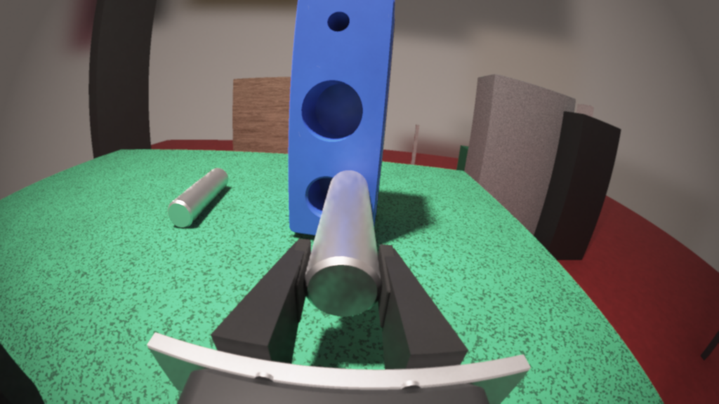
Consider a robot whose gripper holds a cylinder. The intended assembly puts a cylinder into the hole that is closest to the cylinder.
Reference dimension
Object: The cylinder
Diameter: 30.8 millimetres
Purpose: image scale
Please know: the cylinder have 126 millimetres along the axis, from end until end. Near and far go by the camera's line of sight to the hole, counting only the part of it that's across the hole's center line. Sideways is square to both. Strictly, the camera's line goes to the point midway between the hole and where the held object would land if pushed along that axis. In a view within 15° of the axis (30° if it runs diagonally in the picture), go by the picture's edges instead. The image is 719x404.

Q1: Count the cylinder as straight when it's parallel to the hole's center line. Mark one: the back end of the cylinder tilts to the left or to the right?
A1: right
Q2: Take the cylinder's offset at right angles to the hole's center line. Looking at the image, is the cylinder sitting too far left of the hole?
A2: No
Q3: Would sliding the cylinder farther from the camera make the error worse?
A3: No
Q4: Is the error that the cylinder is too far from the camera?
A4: No
